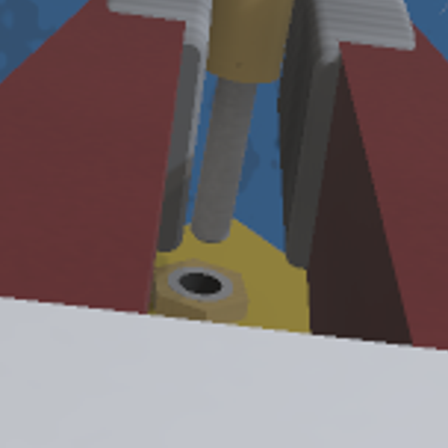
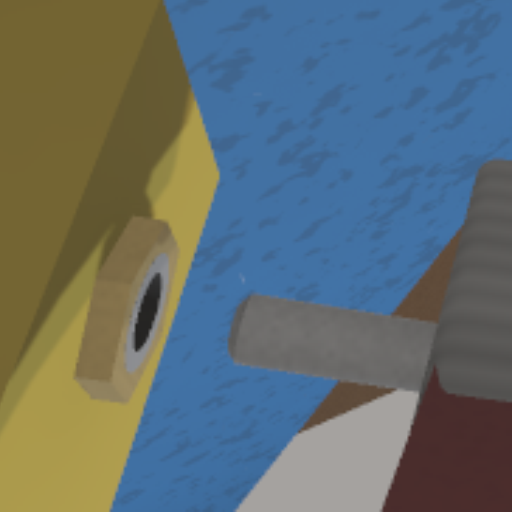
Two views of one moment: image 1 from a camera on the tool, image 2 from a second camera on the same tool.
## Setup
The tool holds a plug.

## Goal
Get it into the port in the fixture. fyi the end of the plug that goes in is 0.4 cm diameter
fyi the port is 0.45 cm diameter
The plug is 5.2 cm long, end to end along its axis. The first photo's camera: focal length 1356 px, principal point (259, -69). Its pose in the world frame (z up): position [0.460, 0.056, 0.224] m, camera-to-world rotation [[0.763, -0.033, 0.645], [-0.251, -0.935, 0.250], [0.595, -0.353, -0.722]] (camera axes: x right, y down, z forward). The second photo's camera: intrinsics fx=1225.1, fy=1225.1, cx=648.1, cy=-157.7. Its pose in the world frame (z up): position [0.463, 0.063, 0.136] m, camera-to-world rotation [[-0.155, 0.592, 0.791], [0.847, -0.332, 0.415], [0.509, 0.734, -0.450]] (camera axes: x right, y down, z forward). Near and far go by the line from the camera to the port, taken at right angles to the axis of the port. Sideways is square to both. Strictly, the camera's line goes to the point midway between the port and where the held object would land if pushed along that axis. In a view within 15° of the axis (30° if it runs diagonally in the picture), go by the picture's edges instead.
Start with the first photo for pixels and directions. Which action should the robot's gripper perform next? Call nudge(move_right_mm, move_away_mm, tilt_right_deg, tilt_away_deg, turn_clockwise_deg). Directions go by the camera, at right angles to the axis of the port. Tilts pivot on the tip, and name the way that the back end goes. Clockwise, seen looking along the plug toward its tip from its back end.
nudge(-0.1, 0.1, -1, -1, 0)
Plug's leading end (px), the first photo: (208, 237)
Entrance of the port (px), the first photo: (200, 283)
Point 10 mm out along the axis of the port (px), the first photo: (214, 193)
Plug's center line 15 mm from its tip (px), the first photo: (234, 97)
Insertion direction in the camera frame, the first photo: [-0.16, 0.96, 0.23]
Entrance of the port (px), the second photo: (147, 311)
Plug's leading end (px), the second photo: (234, 326)
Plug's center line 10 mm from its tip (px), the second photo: (399, 352)
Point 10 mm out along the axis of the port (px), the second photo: (313, 336)
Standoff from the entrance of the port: 5 mm
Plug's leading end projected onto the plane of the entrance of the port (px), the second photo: (146, 313)
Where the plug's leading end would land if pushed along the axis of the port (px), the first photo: (201, 284)
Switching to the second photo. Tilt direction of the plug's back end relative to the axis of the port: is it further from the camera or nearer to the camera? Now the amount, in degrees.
1 degree further
